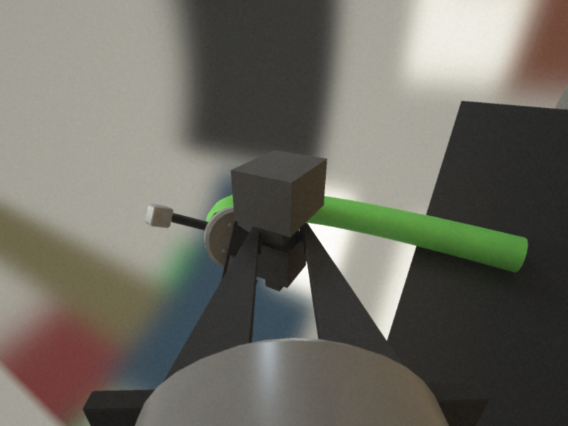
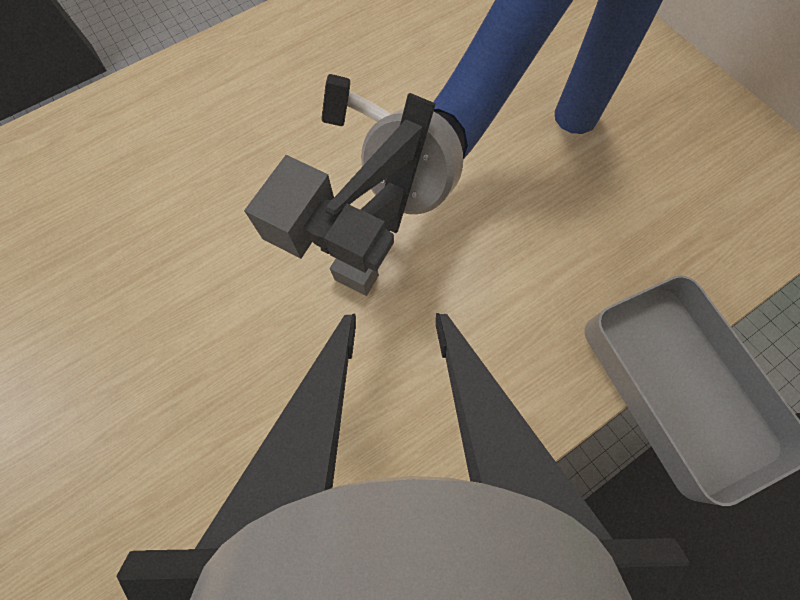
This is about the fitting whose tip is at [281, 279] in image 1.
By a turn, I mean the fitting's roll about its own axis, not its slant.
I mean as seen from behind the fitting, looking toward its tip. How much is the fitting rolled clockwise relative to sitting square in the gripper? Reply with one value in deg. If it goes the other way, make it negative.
31
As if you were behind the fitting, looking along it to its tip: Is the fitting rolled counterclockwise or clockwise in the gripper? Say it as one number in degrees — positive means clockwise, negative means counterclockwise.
31
